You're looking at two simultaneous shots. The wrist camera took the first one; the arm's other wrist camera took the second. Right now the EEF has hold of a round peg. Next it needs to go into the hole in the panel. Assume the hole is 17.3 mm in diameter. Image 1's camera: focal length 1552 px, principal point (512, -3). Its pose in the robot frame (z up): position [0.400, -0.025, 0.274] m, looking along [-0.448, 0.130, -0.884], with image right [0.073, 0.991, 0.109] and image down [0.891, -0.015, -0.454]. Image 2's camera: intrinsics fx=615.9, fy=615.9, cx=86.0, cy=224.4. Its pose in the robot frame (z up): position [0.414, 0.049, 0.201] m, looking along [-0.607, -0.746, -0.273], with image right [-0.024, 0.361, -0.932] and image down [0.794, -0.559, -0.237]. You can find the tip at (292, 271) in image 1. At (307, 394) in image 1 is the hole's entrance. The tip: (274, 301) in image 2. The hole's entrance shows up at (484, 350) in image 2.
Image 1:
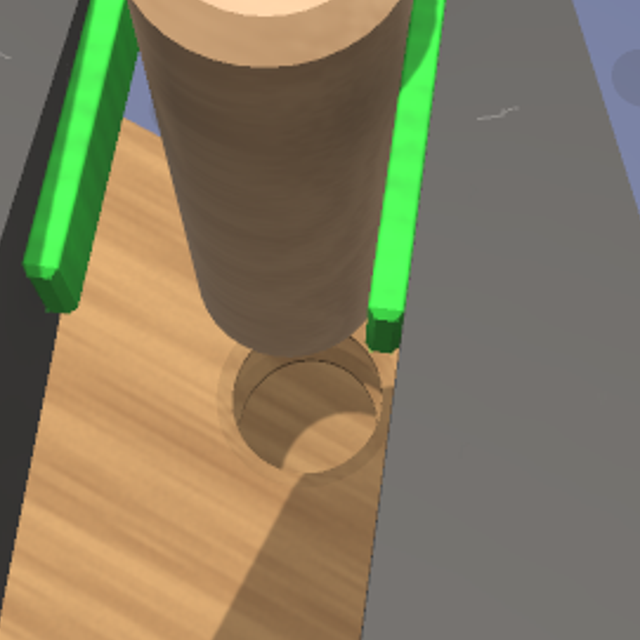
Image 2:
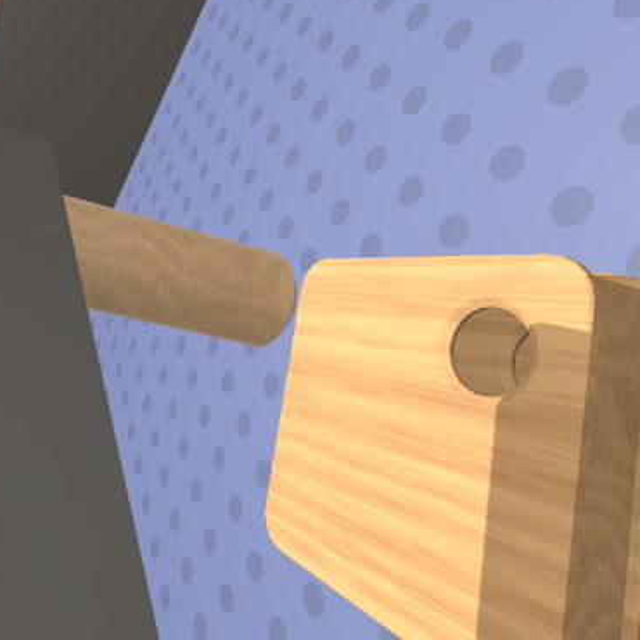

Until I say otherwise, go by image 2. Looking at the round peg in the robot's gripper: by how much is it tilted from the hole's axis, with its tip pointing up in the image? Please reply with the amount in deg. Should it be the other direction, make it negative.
-0.4
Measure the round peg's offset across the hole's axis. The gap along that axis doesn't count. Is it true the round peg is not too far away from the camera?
No
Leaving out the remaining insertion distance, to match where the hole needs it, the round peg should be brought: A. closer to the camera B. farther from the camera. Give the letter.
A
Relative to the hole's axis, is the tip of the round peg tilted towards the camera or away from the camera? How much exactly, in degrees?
towards, 0.7°
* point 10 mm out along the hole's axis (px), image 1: (307, 374)
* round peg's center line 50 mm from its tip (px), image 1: (274, 15)
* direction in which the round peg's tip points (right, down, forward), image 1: [-0.10, 0.47, 0.88]
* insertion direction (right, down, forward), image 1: [-0.11, 0.45, 0.88]
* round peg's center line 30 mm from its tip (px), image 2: (114, 261)
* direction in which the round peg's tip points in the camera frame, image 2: [0.93, 0.24, 0.26]
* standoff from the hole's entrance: 46.7 mm
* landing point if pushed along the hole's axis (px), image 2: (479, 350)
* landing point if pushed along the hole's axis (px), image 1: (299, 391)
